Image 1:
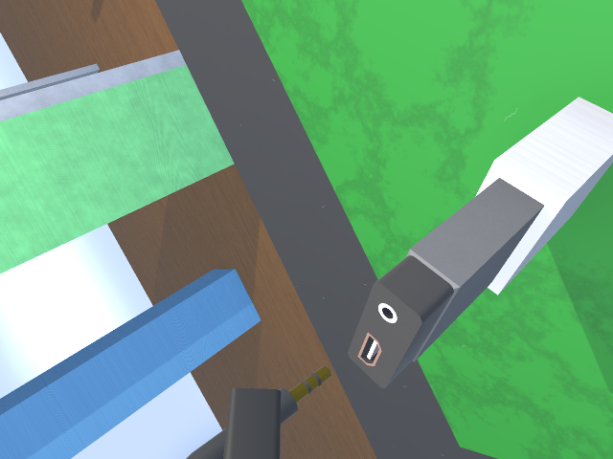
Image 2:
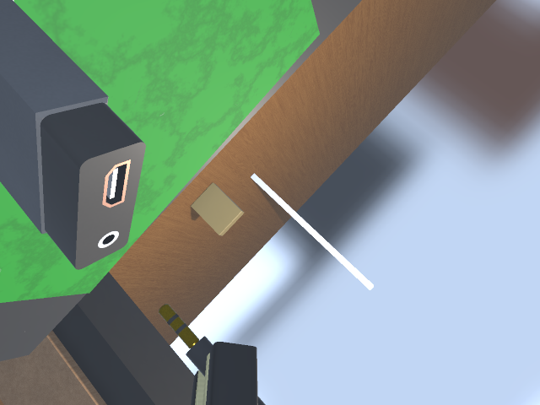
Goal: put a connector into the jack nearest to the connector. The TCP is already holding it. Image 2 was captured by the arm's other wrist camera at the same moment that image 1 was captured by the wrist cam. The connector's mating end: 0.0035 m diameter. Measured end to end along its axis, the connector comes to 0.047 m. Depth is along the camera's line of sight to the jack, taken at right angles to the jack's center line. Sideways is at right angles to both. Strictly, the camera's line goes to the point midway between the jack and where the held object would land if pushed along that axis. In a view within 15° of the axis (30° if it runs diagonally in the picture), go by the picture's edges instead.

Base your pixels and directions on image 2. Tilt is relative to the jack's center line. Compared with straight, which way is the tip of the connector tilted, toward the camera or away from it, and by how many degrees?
Toward the camera, 6°
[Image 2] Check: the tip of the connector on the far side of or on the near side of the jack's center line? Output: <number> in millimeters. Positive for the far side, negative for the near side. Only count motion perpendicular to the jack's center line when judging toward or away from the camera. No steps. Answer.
-0.5
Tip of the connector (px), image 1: (328, 370)
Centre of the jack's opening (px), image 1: (387, 313)
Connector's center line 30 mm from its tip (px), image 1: (235, 439)
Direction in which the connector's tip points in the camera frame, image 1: [0.73, -0.36, 0.58]
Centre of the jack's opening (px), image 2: (108, 239)
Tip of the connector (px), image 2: (162, 306)
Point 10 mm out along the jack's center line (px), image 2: (128, 263)
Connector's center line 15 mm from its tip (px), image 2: (197, 347)
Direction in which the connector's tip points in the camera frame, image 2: [-0.69, -0.70, 0.18]
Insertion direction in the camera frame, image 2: [-0.70, -0.66, 0.28]
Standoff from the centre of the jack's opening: 26.9 mm
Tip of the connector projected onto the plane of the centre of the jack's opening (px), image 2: (105, 240)
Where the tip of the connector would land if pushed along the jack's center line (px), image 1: (389, 315)
